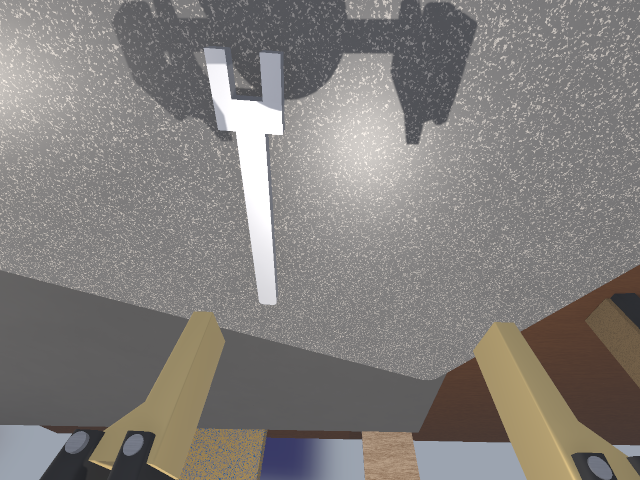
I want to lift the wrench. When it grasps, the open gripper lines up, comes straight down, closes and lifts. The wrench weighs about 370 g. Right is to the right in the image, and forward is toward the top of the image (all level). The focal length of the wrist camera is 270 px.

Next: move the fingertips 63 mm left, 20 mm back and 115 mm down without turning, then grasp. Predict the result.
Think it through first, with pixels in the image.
Open fingertips: (193, 208) and (328, 212)
Their height above the table: 4 mm
Way in: clear.
The fingers overlap it by 6 mm from their tips.
Width at the pads: 18 mm
Once gripped, the pads press on it head-on.
Weight: about 370 g
Center of mass: (259, 205), 6 mm horizontally from the middle of where it's gripped
The pads can hold that.
Answer: It's held firmly, and lifts cleanly.

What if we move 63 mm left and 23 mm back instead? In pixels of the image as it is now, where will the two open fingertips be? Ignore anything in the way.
(98, 350) and (323, 359)

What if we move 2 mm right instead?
(225, 328) and (488, 337)

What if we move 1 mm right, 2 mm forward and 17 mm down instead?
(232, 292) and (470, 300)

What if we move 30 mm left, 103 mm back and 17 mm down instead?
(221, 384) and (371, 391)

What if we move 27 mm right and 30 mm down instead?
(293, 274) and (512, 281)

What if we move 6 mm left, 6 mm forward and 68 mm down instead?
(244, 217) and (426, 222)

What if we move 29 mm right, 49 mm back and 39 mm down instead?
(304, 316) and (473, 322)
